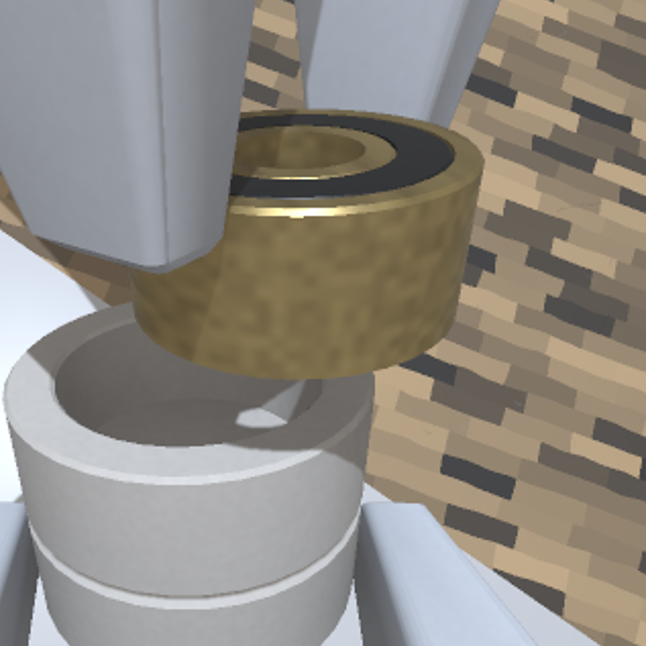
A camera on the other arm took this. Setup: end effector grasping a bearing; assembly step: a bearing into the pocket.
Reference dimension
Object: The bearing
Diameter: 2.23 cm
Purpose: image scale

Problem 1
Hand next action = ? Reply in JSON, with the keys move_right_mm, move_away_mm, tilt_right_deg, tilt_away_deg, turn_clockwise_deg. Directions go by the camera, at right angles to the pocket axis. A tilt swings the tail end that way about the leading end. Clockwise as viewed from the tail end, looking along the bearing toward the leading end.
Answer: {"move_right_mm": -7.9, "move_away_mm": 5.7, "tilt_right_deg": 0, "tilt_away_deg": 2, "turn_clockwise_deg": 0}
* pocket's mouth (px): [188, 367]
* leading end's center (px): [291, 295]
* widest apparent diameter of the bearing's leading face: 322 px
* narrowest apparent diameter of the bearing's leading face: 143 px
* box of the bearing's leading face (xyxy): [133, 236, 455, 379]
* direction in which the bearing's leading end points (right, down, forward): [0.04, 0.81, 0.58]
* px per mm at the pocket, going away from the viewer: 5.8
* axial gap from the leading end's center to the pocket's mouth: 8.9 mm
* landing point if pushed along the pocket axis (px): [286, 402]
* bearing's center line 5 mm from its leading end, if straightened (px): [293, 225]
